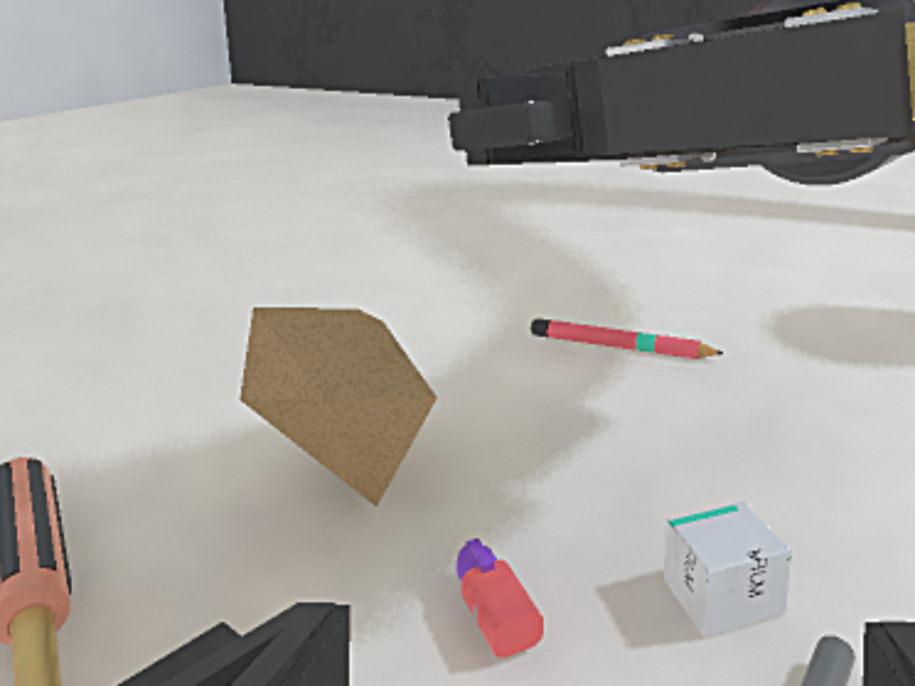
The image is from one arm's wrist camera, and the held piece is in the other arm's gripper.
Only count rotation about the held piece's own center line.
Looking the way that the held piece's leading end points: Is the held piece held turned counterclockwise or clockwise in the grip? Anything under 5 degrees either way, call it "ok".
ok
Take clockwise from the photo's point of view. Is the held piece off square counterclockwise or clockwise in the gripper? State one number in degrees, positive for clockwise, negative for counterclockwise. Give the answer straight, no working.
0
